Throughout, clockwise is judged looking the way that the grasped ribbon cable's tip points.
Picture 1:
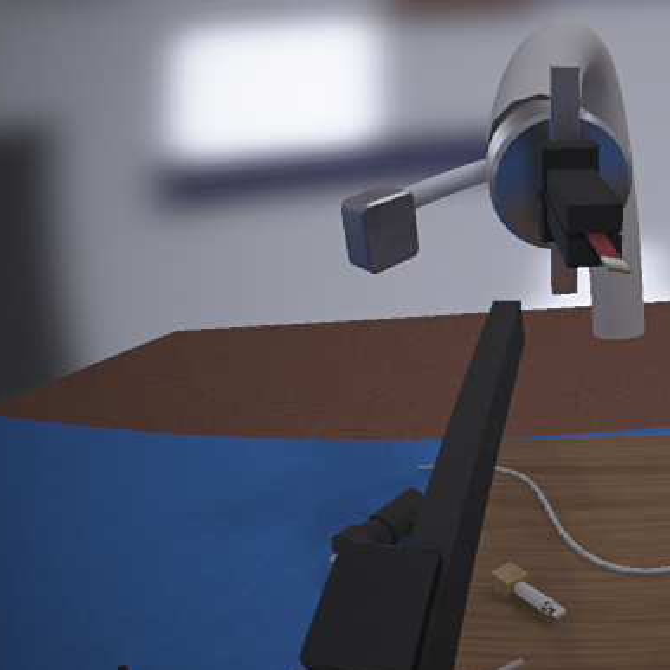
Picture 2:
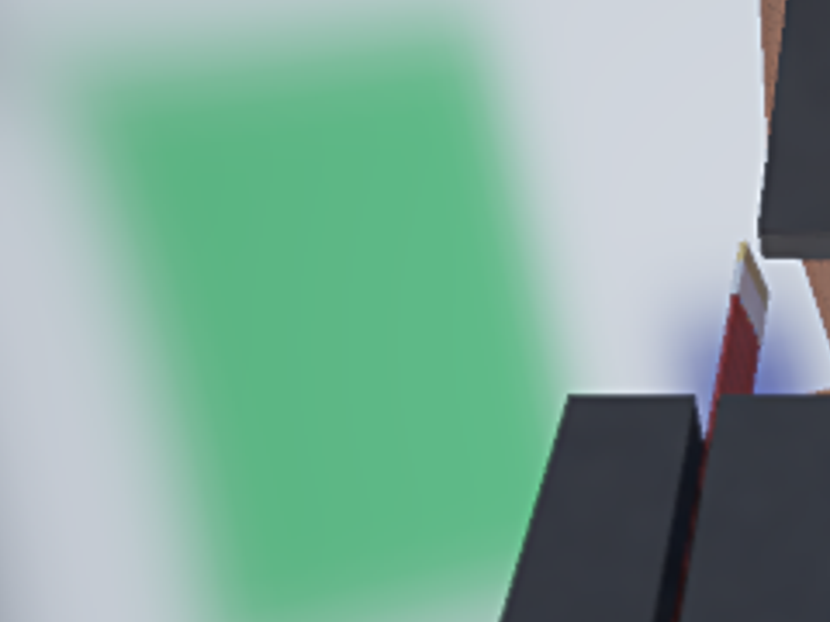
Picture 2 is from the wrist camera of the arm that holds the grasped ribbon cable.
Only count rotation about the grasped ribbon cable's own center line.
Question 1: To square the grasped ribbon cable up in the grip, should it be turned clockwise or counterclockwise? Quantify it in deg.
Clockwise, 14°
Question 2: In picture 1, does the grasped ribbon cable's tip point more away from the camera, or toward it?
Toward
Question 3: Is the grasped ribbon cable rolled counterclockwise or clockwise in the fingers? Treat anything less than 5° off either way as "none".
Counterclockwise
